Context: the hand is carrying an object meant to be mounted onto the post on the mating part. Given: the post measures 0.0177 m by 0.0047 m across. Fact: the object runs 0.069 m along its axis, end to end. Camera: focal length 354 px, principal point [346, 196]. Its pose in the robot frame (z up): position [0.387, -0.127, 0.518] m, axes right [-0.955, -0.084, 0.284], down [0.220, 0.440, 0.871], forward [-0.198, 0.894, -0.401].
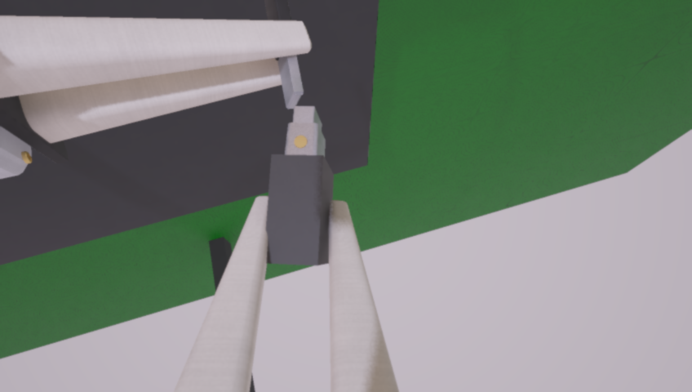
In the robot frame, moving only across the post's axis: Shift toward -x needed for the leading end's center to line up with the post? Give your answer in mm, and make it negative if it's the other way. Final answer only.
-5.0

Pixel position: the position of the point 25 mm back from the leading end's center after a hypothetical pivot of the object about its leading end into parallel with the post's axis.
[318, 166]

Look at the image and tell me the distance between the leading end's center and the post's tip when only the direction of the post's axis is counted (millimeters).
8.5 mm

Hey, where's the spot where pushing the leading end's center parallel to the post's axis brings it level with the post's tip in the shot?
[305, 98]

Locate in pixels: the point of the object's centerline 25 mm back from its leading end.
[305, 166]

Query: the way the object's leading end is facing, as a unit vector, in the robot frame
[-0.29, -0.30, -0.91]

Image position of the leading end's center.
[308, 115]

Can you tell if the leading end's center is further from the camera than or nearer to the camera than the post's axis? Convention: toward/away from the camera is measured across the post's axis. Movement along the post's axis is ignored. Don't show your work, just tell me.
nearer

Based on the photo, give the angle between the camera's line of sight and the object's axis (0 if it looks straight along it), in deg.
68 deg

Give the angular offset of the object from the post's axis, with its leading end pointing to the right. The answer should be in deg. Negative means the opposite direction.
+14

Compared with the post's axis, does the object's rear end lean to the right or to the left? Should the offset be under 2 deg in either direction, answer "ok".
left

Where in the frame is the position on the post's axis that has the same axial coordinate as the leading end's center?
[298, 118]

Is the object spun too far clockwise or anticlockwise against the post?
anticlockwise

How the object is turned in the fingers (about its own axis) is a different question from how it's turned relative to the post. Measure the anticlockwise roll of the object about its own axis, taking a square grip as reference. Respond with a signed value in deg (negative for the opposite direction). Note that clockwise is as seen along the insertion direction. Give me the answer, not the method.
+12

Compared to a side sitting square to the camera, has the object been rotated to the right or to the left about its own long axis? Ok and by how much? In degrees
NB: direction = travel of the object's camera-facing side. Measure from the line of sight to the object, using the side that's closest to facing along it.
left, 12 deg

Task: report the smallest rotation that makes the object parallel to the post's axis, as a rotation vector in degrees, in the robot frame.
[0, -13, 4]

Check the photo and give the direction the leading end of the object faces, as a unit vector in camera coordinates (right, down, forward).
[0.04, -0.99, 0.16]

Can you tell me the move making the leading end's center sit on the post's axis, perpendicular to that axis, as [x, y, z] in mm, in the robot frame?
[5.0, 2.4, -1.0]
